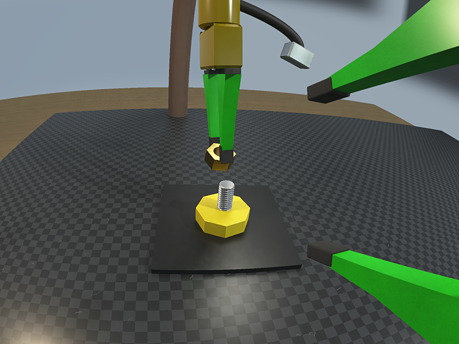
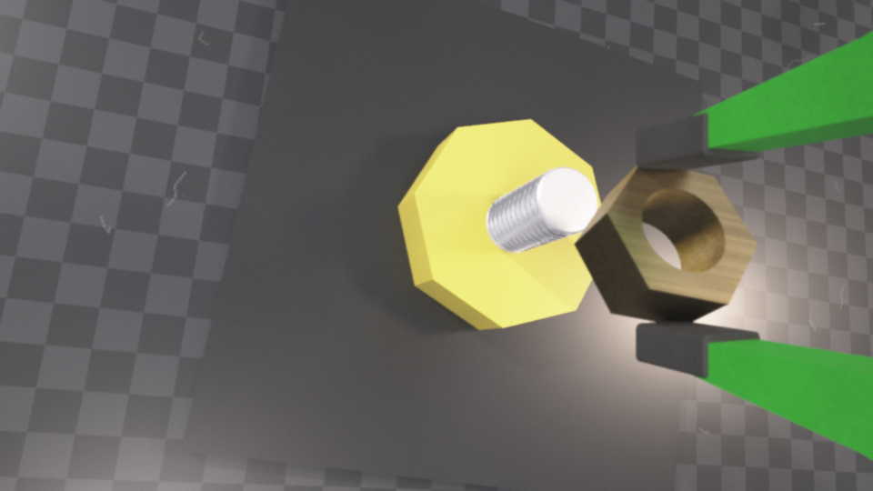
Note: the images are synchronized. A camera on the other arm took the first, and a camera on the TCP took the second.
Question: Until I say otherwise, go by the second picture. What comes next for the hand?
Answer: Tilt the held hex nut's rear end 15° down in the image, pivoting on its leading end. Move the held hex nut 21 mm up in the image and 1 mm towards the camera. Then push it straight on.
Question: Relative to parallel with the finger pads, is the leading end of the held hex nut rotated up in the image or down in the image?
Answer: Down
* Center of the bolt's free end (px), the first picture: (226, 184)
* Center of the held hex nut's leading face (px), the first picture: (218, 162)
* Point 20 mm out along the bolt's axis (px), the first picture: (228, 170)
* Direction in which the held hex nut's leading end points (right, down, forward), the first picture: [-0.23, 0.72, 0.66]
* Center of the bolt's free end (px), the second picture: (568, 199)
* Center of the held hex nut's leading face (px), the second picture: (643, 258)
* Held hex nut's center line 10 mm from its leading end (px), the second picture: (666, 242)
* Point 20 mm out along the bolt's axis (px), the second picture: (610, 181)
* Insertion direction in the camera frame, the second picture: [-0.32, 0.16, 0.93]
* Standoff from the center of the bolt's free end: 21 mm
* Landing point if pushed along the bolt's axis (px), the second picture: (594, 269)
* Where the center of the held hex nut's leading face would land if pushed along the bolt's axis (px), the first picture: (217, 176)
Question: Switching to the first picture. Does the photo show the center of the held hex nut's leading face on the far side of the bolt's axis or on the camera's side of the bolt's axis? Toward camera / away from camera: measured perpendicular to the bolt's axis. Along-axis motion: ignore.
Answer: Far side
